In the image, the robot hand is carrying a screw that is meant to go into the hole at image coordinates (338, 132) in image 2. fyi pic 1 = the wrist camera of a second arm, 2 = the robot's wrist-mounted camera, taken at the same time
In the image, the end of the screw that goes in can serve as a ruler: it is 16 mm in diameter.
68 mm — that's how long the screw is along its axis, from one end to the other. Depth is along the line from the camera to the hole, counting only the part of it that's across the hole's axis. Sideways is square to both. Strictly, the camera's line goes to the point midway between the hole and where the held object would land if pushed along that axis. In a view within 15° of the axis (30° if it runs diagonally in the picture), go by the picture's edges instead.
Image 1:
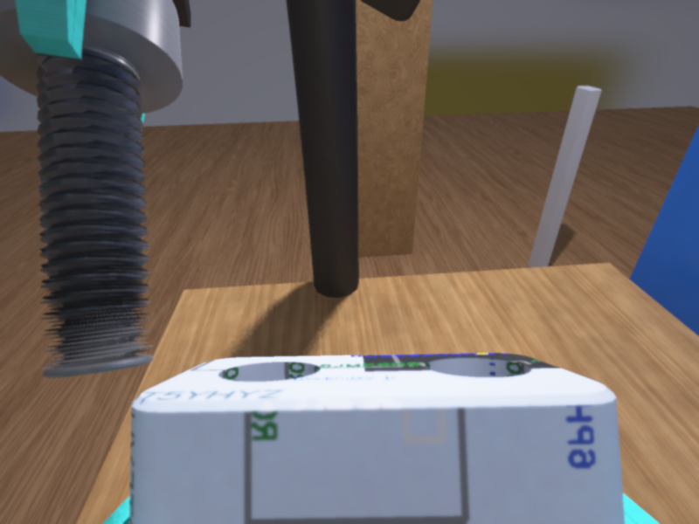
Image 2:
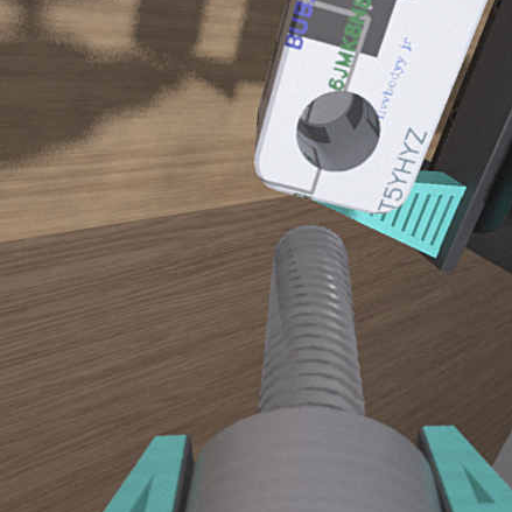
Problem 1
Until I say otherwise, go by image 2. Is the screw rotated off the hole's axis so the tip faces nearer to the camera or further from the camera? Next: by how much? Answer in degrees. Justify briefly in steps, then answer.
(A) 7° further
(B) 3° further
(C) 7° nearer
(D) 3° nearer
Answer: Tip at [310, 254]
50 mm back along its center line: [311, 469]
If it were straight, that would be at [341, 449]
The difference has a component of 15.6 px further from the camera
At about 5.63 px/mm, that's 15.6 / 5.63 = 2.8 mm
Its rear end leans asin(2.8 / 50) = 3° that way, so its tip points nearer to the camera
Answer: D
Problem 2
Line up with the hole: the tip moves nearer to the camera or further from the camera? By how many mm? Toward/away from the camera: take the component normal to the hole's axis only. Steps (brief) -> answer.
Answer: Image 2: tip at [310, 254], hole at [338, 132]
Image 1: tip at [101, 369], hole at [270, 370]
Let g be the gap along the axis, d the offset away from image 2's camera, and s the offset to the right in image 2
s ≈ -11.9 mm
In image 2 it looks 21.5 mm out along the axis: 0.31 g + 0.93 d + 0.17 s = 21.5
In image 1 it looks 1.8 mm out along the axis: 0.98 g - 0.06 d - 0.18 s = 1.8
Solving: g = 1.2 mm, d = 24.9 mm
Answer: Nearer, 24.9 mm
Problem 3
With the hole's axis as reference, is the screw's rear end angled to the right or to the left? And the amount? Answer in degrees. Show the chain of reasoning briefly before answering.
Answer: Tip at [310, 254]
50 mm back along its center line: [311, 469]
If it were straight, that would be at [341, 449]
The difference has a component of 34.6 px to the left
At about 7.65 px/mm, that's 34.6 / 7.65 = 4.5 mm
Its rear end leans asin(4.5 / 50) = 5° that way, so its tip points to the right
Answer: Left, 5°
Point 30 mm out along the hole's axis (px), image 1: [269, 196]
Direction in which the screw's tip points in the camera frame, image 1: [0.11, 0.99, -0.13]
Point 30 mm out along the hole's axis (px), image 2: [364, 191]
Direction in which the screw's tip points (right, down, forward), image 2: [0.06, -0.45, 0.89]
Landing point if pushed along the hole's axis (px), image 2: [309, 251]
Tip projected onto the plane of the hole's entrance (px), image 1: [101, 376]
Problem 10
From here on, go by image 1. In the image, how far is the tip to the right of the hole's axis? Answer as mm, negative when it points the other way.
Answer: -26.1
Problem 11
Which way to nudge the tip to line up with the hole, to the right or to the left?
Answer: Right
